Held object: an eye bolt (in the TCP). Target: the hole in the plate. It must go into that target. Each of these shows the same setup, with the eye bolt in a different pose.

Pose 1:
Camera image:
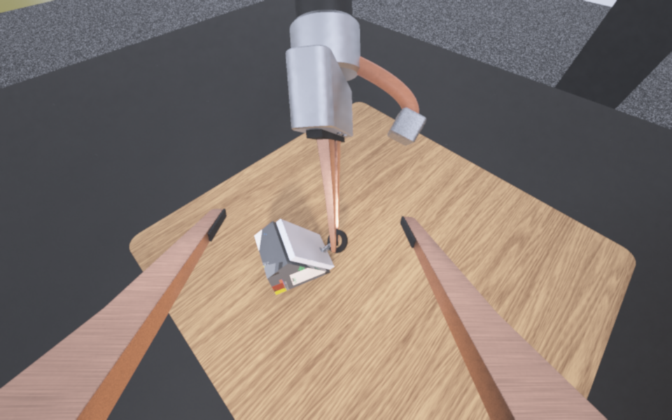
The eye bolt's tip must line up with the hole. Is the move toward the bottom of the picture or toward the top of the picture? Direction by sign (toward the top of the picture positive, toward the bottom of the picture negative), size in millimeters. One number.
2

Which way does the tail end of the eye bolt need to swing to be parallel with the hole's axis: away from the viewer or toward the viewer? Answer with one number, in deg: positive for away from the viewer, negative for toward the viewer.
8

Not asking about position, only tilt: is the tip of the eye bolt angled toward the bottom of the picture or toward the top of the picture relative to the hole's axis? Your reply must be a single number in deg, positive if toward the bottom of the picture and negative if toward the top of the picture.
-1

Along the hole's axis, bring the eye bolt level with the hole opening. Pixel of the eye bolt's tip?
[321, 252]

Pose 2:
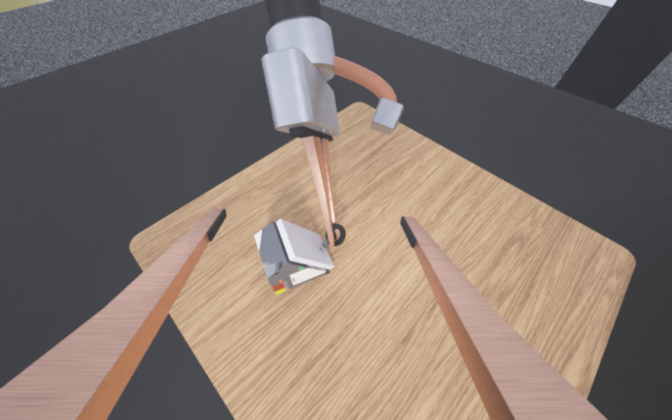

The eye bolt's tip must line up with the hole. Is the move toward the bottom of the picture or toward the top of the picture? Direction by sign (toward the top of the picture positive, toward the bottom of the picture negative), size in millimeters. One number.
-2

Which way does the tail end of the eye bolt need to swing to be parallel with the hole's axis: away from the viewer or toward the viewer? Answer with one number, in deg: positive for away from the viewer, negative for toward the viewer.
0

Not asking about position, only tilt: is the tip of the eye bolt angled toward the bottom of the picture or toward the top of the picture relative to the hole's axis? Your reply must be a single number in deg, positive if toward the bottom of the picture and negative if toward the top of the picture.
5

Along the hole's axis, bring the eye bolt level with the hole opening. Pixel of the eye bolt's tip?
[321, 247]

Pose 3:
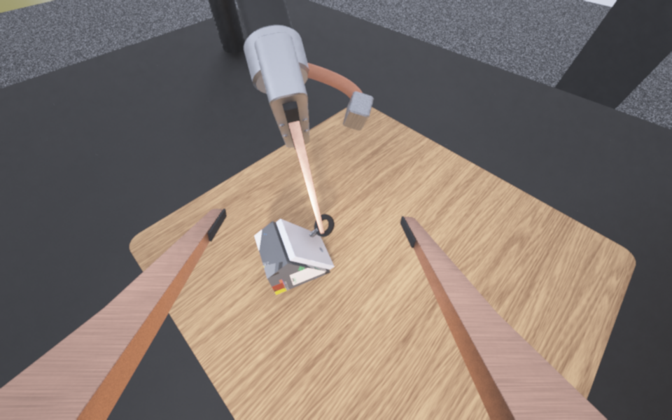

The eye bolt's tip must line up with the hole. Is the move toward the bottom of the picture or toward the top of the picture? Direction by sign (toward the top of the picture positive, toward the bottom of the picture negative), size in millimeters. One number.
-19

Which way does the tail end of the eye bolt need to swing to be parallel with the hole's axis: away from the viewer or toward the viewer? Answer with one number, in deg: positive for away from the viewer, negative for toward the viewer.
5

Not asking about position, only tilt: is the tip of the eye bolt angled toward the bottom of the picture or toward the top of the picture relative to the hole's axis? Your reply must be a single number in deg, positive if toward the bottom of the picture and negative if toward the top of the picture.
0

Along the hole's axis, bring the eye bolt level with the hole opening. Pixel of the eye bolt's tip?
[310, 235]

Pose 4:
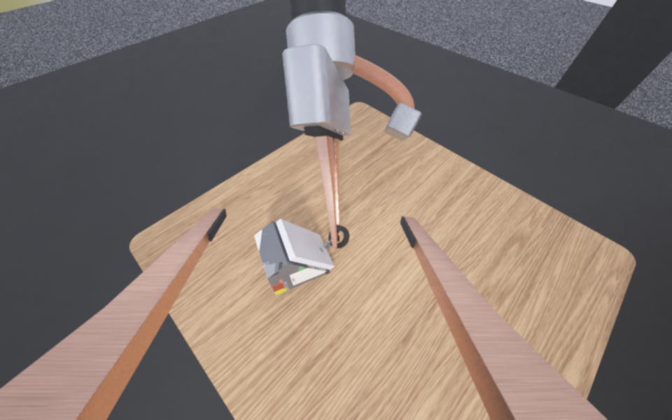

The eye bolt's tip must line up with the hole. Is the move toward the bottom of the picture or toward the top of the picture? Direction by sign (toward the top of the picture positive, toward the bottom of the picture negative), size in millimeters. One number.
0

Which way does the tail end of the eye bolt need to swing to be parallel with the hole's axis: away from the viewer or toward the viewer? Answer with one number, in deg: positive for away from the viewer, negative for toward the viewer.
0

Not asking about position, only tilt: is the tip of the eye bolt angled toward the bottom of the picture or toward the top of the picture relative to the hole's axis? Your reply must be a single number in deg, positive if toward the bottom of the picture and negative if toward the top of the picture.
0

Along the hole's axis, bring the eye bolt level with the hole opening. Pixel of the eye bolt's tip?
[321, 249]

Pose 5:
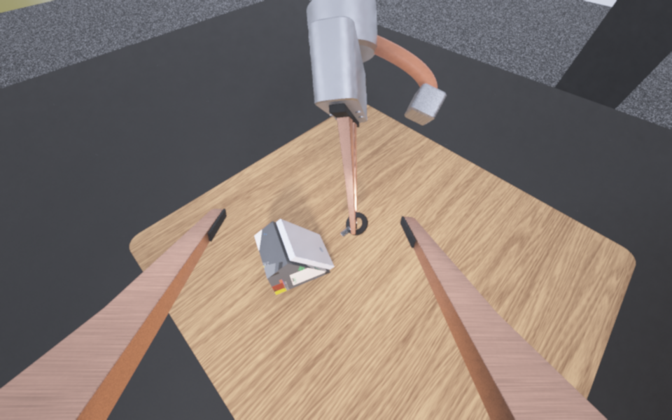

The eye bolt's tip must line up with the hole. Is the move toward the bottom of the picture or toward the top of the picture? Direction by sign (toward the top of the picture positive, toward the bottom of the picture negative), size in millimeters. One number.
0

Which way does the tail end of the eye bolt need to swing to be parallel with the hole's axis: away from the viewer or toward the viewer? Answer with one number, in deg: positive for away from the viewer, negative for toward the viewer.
0

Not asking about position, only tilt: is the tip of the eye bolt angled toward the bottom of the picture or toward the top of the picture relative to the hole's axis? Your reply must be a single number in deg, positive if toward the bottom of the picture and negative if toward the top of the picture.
0

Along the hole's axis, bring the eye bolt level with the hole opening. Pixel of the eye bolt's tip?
[321, 249]
